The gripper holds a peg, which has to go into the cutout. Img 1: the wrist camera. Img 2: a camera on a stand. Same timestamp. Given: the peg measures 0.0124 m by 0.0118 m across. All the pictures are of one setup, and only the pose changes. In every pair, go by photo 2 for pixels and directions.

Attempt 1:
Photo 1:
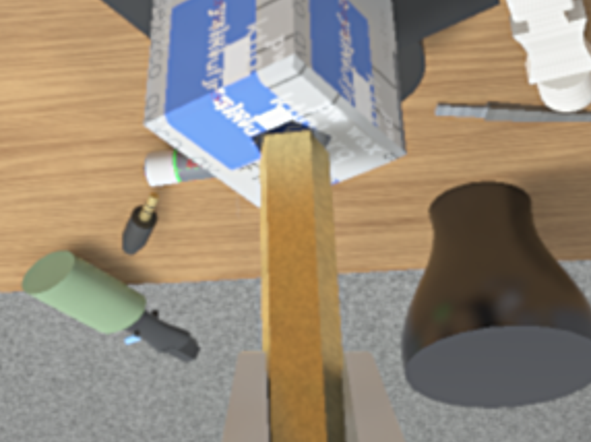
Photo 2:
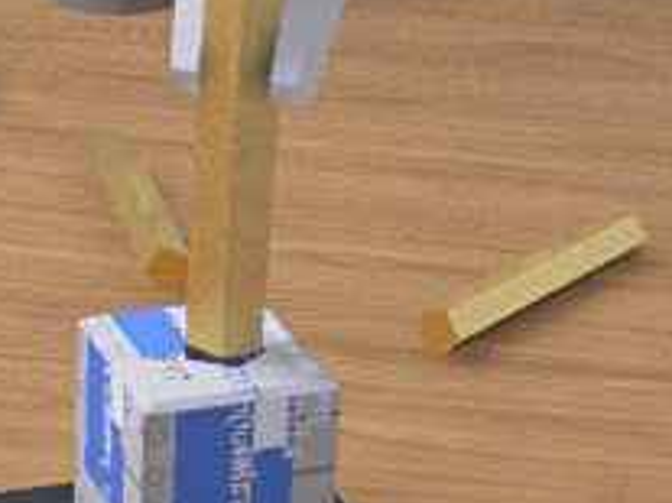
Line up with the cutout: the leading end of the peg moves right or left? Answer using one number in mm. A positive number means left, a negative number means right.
0.2
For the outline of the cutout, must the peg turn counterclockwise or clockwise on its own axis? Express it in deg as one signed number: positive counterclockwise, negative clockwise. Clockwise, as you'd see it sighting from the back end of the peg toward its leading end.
26
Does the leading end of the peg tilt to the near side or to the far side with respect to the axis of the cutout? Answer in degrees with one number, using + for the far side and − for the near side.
-1
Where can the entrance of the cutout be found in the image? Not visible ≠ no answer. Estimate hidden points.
(222, 348)

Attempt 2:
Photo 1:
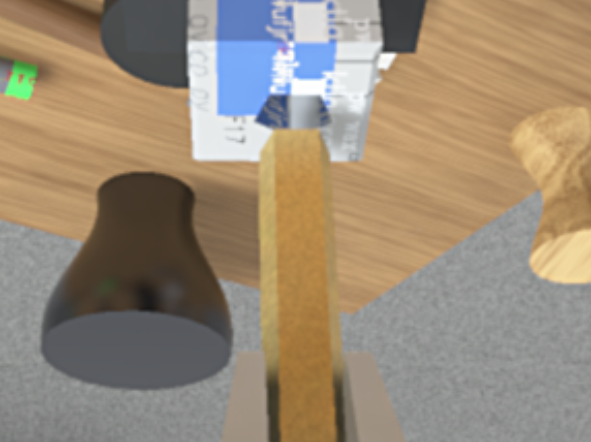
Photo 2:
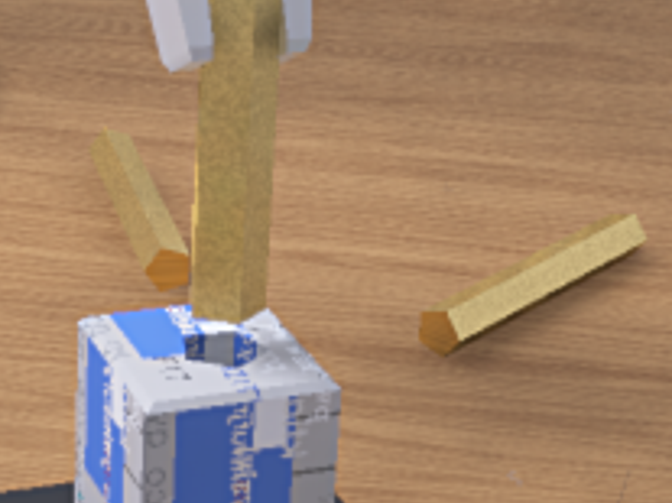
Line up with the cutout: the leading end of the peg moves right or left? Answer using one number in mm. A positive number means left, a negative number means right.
0.0
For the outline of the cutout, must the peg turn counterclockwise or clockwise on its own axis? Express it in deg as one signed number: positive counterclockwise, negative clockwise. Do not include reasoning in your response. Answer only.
0
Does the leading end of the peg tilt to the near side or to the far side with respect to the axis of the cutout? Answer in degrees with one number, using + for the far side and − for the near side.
0
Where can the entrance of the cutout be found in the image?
(222, 348)
